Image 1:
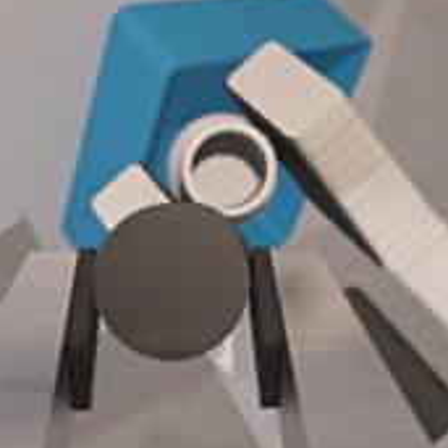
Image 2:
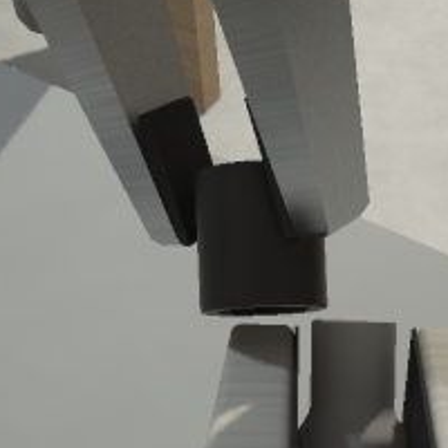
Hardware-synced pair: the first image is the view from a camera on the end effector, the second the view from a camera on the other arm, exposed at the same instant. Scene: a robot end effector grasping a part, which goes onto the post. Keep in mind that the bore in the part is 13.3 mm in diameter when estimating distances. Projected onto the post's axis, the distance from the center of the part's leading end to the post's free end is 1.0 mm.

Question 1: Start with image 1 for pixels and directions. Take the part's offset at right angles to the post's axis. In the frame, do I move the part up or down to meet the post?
up
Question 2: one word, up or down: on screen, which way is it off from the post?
down
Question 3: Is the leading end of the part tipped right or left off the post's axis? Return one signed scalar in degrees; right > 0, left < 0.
5
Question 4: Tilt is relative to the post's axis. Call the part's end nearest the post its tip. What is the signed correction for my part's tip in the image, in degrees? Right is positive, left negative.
-5°
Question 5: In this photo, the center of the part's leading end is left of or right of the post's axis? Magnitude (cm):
0.59 cm left
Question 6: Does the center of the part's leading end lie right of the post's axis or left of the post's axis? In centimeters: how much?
0.59 cm left
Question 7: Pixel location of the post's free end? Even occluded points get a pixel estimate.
(229, 168)
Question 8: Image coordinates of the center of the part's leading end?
(184, 269)
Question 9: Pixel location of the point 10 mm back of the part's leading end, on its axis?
(178, 275)
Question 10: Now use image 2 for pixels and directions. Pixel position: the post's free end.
(354, 320)
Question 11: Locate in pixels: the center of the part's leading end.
(264, 311)
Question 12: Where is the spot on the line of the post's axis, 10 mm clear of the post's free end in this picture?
(355, 252)
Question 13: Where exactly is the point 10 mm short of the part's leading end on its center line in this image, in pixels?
(261, 241)
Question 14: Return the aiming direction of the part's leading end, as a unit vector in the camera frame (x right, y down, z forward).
[0.05, 1.00, -0.06]
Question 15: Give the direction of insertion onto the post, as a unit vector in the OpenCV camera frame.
[-0.02, 1.00, 0.00]
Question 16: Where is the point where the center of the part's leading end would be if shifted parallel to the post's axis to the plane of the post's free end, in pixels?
(264, 317)
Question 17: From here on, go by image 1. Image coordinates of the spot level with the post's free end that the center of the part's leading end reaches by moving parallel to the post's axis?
(184, 269)
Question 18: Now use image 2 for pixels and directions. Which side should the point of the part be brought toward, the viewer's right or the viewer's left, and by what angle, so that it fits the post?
The viewer's left, 4°
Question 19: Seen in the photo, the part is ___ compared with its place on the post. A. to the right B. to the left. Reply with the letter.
B
